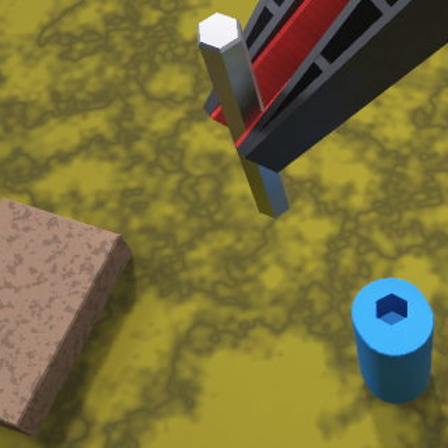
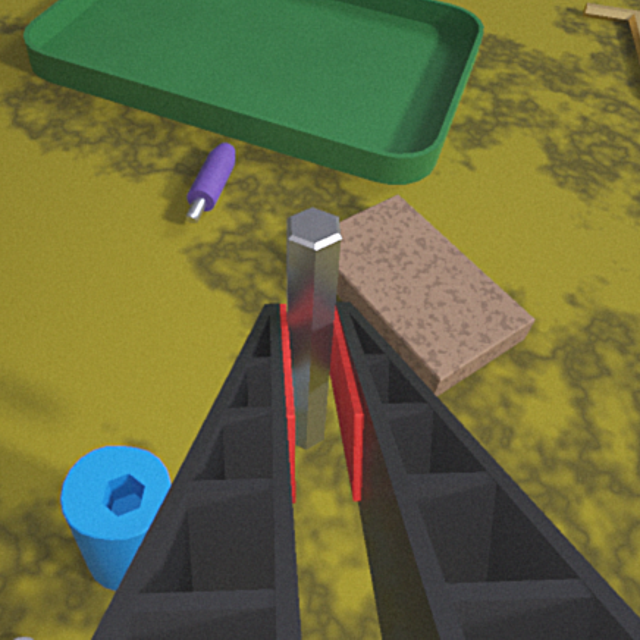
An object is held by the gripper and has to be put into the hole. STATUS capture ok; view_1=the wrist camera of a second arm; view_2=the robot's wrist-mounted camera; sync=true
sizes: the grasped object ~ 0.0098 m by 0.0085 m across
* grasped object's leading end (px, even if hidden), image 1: (273, 203)
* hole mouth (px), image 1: (391, 309)
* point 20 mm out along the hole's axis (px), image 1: (389, 275)
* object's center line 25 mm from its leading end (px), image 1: (257, 152)
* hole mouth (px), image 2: (123, 494)
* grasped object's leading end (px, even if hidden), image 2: (304, 431)
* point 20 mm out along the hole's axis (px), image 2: (113, 456)
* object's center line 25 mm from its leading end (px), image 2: (307, 370)
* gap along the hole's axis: 12 mm
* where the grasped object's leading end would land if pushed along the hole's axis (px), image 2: (300, 455)
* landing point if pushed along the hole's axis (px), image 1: (280, 227)

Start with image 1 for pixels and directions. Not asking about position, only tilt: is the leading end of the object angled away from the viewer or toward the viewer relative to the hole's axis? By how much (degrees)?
4° away

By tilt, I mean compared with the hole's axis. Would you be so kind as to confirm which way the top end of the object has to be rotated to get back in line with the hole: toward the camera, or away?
Away

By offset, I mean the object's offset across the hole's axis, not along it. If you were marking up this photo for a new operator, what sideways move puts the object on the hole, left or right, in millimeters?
Right, 27 mm

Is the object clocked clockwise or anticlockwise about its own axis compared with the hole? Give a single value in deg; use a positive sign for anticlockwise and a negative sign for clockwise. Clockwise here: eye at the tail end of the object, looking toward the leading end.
8

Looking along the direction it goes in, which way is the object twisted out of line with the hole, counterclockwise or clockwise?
It's twisted 8° counterclockwise out of line.

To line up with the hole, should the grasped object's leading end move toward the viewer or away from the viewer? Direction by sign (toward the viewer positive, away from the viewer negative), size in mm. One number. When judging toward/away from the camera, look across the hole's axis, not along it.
33

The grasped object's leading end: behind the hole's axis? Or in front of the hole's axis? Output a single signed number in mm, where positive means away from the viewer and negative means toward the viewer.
33
